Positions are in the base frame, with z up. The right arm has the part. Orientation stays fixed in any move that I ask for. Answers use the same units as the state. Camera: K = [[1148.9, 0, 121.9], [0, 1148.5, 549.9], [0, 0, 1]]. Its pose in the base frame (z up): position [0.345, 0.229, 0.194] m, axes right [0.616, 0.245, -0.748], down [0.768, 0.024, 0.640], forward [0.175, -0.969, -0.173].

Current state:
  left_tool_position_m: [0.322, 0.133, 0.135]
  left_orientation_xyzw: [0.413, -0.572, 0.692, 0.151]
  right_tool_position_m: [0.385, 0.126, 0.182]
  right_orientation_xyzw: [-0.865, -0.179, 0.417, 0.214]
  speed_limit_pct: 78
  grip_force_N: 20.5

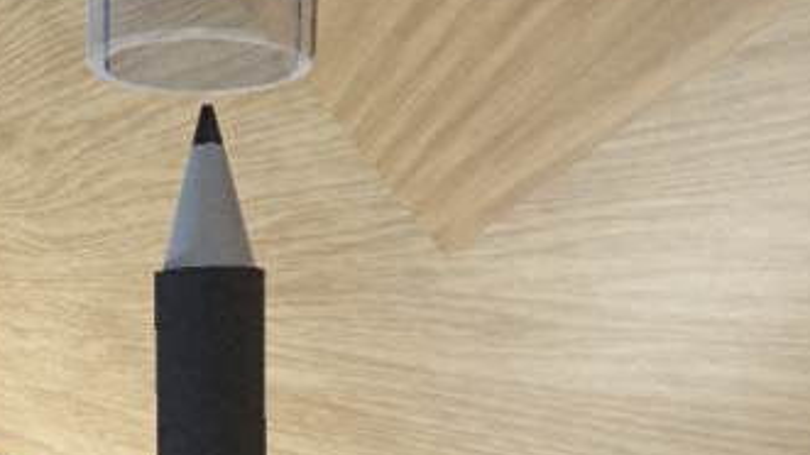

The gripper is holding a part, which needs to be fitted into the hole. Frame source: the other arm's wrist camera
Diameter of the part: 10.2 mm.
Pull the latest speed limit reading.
78%

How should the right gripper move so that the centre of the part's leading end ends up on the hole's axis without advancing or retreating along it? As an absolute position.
[0.384, 0.130, 0.184]
